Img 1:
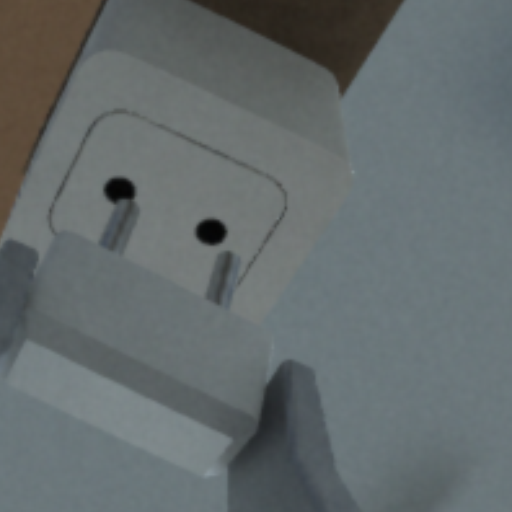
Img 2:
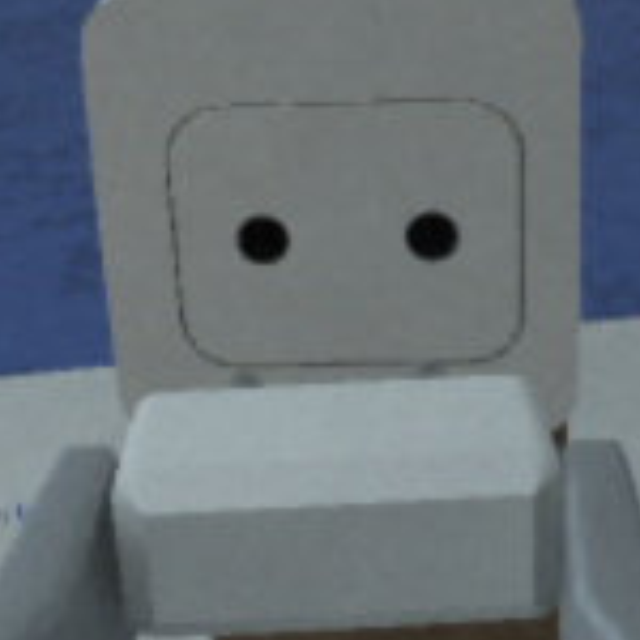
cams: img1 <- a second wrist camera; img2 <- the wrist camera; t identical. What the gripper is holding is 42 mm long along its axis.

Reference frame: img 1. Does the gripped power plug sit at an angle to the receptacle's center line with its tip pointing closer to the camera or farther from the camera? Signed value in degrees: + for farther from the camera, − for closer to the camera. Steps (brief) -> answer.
If it were straight, the gripped power plug would be seen about 32° from end-on
It's seen about 37° from end-on
Its back end leans 37 - 32 = 5° farther from the camera, so its tip points closer to the camera
=> -5
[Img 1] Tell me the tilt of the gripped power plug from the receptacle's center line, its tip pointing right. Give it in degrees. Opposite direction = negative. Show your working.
Tip at (178, 234)
30 mm back along its center line: (137, 353)
If it were straight, that would be at (164, 345)
The difference has a component of 26.2 px left
At about 6.96 px/mm, that's 26.2 / 6.96 = 3.8 mm
Its back end leans asin(3.8 / 30) = 7° that way, so its tip points right
=> 7
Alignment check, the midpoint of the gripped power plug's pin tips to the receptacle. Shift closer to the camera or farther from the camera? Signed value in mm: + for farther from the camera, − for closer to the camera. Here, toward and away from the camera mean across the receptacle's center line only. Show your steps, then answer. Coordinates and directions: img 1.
Img 1: tip at (178, 234), receptacle at (165, 211)
Img 2: tip at (336, 384), receptacle at (347, 238)
Let g be the gap along the axis, d the offset away from img 1's camera, and s the offset to the right in img 1
s ≈ 2.8 mm
In img 1 it looks 3.4 mm out along the axis: 0.52 g + 0.86 d - 0.01 s = 3.4
In img 2 it looks 15.0 mm out along the axis: 0.37 g - 0.78 d + 0.5 s = 15.0
Solving: g = 19.9 mm, d = -8.0 mm
=> 8.0
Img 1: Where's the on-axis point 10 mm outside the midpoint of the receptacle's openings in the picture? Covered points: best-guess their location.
(161, 240)
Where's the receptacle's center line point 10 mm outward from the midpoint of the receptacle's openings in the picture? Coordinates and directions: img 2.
(340, 272)
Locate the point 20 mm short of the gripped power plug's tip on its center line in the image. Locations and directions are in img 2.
(338, 457)
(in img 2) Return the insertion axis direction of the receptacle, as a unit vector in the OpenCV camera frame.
[0.01, -0.49, 0.87]
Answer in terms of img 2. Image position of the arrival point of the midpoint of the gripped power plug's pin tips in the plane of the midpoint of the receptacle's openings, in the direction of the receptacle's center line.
(350, 307)
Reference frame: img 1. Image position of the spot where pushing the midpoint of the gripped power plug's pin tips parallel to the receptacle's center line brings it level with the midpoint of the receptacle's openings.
(186, 177)
